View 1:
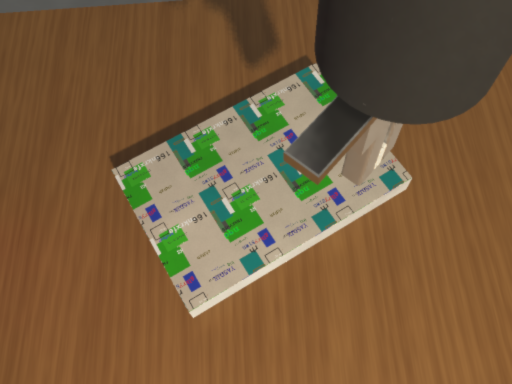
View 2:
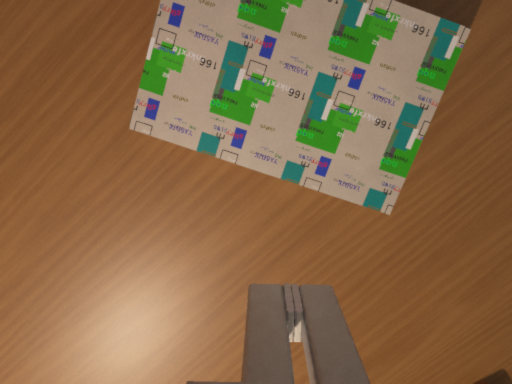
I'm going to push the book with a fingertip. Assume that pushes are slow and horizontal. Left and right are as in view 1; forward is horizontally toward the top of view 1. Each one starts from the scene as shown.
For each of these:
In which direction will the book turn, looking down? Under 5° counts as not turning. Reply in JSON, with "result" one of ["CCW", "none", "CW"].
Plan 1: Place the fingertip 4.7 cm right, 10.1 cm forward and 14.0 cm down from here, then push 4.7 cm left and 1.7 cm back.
{"result": "none"}
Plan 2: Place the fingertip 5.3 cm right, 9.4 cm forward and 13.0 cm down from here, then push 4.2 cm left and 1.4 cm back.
{"result": "none"}
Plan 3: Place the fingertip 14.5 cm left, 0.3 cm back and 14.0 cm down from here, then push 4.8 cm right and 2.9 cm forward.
{"result": "none"}
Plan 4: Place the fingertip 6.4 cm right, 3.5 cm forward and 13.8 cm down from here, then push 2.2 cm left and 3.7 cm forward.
{"result": "CCW"}
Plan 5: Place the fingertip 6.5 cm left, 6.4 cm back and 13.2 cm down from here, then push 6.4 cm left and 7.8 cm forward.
{"result": "CW"}
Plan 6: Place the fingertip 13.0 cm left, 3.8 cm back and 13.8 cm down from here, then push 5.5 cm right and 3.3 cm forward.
{"result": "CCW"}
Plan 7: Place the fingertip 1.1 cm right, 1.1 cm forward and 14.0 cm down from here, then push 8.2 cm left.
{"result": "CW"}
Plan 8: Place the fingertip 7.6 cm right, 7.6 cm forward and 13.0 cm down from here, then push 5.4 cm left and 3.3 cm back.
{"result": "CW"}
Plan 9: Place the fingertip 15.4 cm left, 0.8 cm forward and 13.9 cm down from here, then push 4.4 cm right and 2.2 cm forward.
{"result": "none"}
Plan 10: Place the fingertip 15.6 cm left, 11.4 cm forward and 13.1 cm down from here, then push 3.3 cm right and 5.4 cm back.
{"result": "CCW"}
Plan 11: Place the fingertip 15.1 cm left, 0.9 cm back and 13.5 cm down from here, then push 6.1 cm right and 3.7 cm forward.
{"result": "none"}
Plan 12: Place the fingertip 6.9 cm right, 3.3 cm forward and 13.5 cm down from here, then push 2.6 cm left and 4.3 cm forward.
{"result": "CCW"}
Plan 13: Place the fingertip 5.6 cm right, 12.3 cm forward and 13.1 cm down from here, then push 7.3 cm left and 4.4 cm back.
{"result": "none"}
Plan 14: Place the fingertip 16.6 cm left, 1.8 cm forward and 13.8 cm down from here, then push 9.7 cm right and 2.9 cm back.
{"result": "CCW"}
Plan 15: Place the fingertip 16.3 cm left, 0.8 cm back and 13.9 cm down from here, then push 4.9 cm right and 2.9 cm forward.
{"result": "none"}
